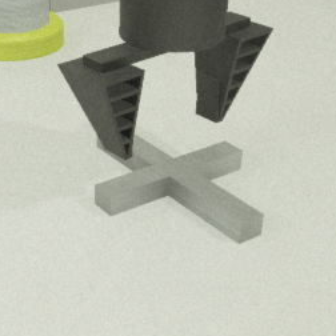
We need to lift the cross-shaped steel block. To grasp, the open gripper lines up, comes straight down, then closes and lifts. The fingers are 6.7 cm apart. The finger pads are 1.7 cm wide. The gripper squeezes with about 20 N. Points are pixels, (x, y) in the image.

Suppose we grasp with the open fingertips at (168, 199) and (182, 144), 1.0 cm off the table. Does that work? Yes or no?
Yes
